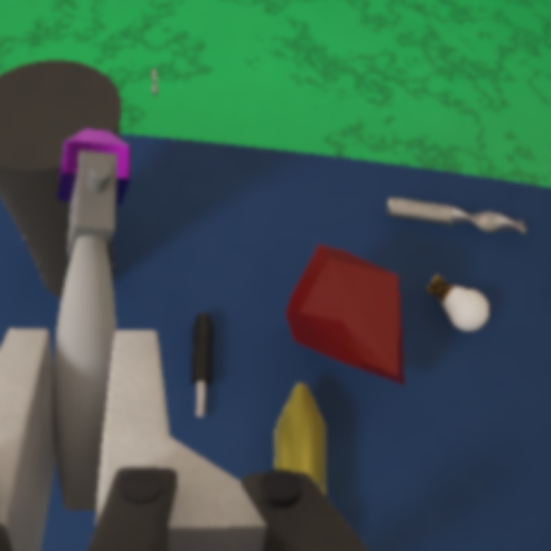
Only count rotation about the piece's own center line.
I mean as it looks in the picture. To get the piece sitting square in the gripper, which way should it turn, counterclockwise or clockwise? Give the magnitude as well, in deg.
13° counterclockwise

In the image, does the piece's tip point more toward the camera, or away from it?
away

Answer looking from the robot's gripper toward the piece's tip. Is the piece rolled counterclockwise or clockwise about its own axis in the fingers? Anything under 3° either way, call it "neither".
clockwise
